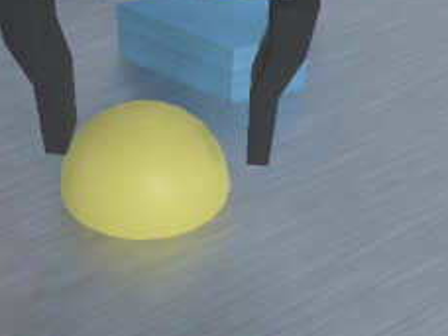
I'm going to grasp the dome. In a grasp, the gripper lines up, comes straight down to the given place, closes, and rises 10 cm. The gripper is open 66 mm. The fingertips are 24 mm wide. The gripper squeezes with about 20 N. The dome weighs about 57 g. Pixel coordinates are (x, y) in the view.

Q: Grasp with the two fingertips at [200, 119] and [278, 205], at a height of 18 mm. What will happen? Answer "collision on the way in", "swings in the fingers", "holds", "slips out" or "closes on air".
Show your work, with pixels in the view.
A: Way in: a finger hits the dome at [176, 107].
Answer: collision on the way in
